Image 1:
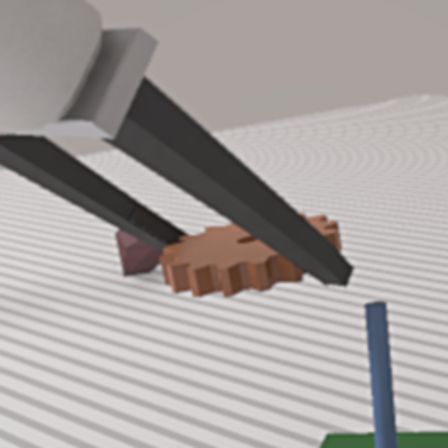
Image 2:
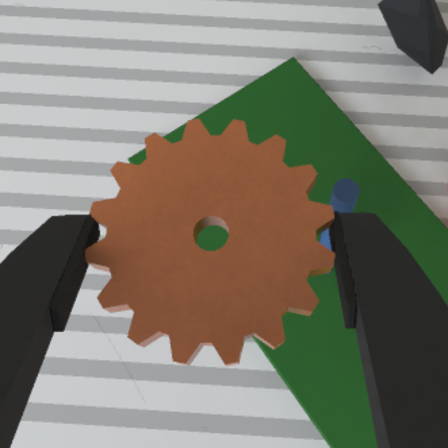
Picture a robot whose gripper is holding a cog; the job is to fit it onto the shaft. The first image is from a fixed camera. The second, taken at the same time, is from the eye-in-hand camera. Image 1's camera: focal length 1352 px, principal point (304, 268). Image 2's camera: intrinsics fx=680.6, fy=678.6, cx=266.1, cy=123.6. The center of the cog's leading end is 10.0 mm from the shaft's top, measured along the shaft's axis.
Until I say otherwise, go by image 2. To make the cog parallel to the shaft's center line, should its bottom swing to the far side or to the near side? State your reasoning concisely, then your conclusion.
Bottom at (213, 241)
10 mm back along its center line: (210, 230)
If it were straight, that would be at (210, 224)
The difference has a component of 5.6 px to the near side
At about 5.25 px/mm, that's 5.6 / 5.25 = 1.1 mm
Its rear end leans asin(1.1 / 10) = 6° that way, so its bottom points to the far side
Answer: near side

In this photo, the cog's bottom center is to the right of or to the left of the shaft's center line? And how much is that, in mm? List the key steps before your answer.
Bottom at (213, 241), shaft at (346, 190)
Gap along the axis ≈ 10.0 mm
Pushed straight on, it lands at (216, 256)
Its miss has a component of 122.8 px left
Scale that way ≈ 4.68 px/mm
Offset = 122.8 / 4.68 = 26.2 mm
Answer: 26.2 mm left

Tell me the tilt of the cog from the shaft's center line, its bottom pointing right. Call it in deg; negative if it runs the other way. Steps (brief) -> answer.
Bottom at (213, 241)
10 mm back along its center line: (210, 230)
If it were straight, that would be at (210, 224)
The difference has a component of 0.4 px right
At about 5.47 px/mm, that's 0.4 / 5.47 = 0.1 mm
Its rear end leans asin(0.1 / 10) = 1° that way, so its bottom points left
Answer: -1

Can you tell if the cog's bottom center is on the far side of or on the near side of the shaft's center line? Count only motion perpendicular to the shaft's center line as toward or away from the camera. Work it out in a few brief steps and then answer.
Image 2: bottom at (213, 241), shaft at (346, 190)
Image 1: bottom at (254, 266), shaft at (375, 304)
Let g be the gap along the axis, d the offset away from image 2's camera, and s the offset to the right in image 2
s ≈ -26.3 mm
In image 2 it looks -17.3 mm out along the axis: 0.4 g + 0.9 d + 0.2 s = -17.3
In image 1 it looks 12.1 mm out along the axis: 0.97 g + 0.16 d - 0.2 s = 12.1
Solving: g = 10.0 mm, d = -17.8 mm
Answer: near side

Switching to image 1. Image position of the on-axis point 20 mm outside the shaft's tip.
(369, 226)

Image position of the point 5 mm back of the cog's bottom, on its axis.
(250, 248)

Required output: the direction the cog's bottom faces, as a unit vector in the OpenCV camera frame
[0.17, 0.94, 0.29]

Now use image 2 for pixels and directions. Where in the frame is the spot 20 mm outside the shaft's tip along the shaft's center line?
(358, 151)

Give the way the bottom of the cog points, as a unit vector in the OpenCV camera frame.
[-0.01, 0.37, 0.93]

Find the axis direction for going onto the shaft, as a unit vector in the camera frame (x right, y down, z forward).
[-0.01, 0.47, 0.88]

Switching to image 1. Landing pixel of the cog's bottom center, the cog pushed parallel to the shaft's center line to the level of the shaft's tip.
(257, 304)

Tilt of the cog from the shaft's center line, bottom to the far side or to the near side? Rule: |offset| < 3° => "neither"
far side

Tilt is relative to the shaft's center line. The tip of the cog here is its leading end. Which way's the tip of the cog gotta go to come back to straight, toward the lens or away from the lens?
Toward

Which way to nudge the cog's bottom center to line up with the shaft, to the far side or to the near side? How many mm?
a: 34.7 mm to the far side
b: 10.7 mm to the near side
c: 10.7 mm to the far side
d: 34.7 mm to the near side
b

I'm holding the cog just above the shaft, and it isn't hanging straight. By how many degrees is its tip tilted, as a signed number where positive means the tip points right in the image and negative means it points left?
5°

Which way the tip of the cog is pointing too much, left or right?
It points too much to the right.
